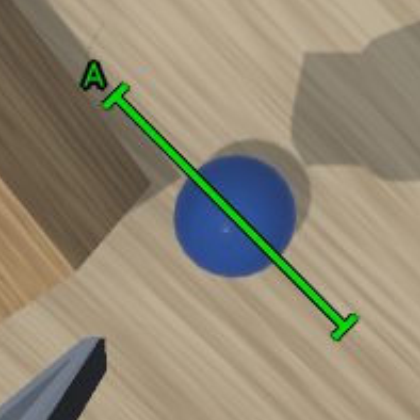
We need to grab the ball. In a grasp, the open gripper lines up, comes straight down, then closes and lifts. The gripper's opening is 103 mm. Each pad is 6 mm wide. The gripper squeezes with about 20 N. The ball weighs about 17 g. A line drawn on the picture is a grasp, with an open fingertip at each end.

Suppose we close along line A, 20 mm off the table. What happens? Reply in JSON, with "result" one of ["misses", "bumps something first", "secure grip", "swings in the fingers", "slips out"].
{"result": "secure grip"}
